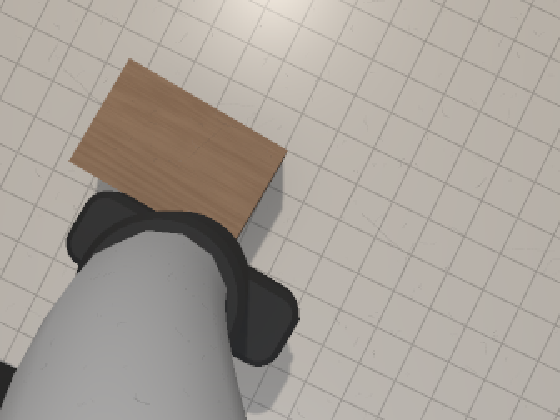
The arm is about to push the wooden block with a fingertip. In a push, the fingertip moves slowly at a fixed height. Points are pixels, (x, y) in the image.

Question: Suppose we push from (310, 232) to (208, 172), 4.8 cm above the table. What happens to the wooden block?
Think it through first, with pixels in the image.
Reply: In the image, it goes mostly left.
The center of mass is at (185, 160). Projected to the push's height, it's at (181, 157).
The push's line passes through the center of mass.
Pushing left, through the center of mass, slides it with almost no turn.
Answer: It slides along with almost no turn.
